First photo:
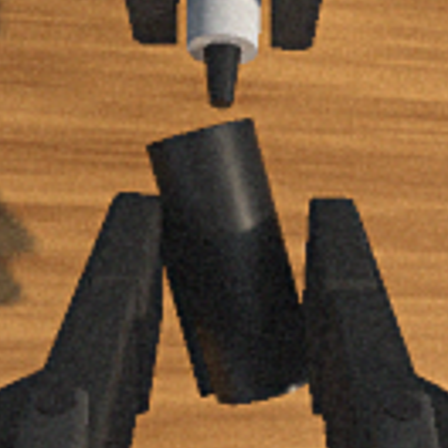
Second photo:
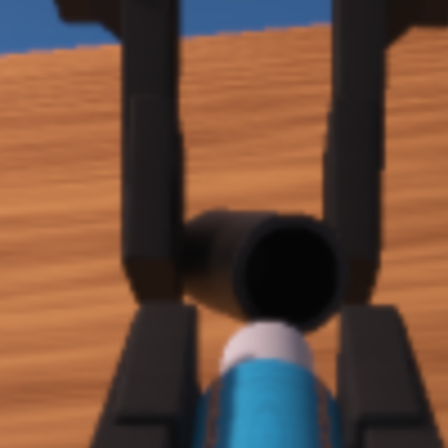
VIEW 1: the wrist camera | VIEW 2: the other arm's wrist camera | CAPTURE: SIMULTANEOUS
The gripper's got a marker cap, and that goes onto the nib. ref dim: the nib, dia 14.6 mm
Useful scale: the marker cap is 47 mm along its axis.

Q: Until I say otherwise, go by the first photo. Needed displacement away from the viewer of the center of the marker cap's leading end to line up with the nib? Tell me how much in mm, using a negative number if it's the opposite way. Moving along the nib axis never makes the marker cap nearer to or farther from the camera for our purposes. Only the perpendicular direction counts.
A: 5.6
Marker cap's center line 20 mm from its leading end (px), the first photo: x=228, y=240
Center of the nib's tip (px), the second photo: x=268, y=330
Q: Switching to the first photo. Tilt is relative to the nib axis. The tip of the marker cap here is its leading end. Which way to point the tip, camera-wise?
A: Away from the camera.
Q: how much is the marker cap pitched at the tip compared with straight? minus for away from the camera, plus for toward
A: +19°
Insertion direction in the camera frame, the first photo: [0.01, -0.97, 0.22]
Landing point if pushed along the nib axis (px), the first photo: x=200, y=90
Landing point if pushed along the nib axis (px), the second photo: x=293, y=296
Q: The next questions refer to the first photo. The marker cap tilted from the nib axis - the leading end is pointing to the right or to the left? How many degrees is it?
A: 17 degrees left
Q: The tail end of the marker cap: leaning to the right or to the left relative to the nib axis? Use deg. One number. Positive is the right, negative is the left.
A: 17
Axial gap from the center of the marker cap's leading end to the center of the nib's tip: 7.7 mm
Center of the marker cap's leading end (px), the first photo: x=199, y=131
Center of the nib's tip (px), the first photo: x=221, y=104
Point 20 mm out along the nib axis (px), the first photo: x=218, y=208
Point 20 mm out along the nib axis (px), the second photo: x=269, y=277
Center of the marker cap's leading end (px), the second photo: x=292, y=275
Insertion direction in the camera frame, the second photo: [0.01, 0.49, -0.87]
